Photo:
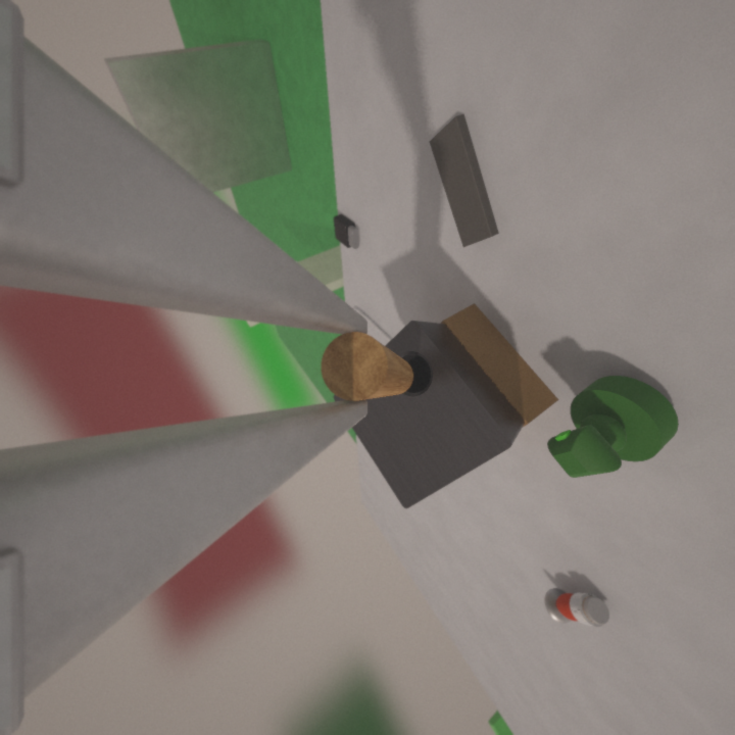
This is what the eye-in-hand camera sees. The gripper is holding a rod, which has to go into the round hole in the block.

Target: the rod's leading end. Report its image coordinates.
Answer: [394, 376]

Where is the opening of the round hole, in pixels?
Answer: [411, 373]

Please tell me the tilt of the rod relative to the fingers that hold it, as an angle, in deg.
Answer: 17°

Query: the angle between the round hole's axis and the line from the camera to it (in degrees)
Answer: 25°

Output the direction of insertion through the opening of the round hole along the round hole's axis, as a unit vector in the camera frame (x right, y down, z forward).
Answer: [0.53, -0.08, 0.84]

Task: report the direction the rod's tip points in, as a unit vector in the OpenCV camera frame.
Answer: [0.22, 0.06, 0.97]

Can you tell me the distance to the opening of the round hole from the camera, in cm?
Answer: 20.6 cm

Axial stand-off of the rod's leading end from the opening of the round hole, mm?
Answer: 18.4 mm

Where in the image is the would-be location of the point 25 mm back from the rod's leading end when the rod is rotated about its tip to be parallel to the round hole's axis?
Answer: [371, 380]

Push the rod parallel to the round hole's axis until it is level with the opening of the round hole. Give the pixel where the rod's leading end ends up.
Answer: [408, 373]

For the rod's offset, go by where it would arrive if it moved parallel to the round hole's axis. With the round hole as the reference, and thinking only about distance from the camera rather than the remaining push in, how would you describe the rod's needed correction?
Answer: Closer to the camera

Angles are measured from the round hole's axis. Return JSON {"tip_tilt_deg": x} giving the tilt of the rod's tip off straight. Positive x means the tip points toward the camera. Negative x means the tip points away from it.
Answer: {"tip_tilt_deg": -21}

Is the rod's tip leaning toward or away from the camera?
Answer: It's leaning away from the camera.

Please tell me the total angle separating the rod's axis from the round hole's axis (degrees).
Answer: 21°
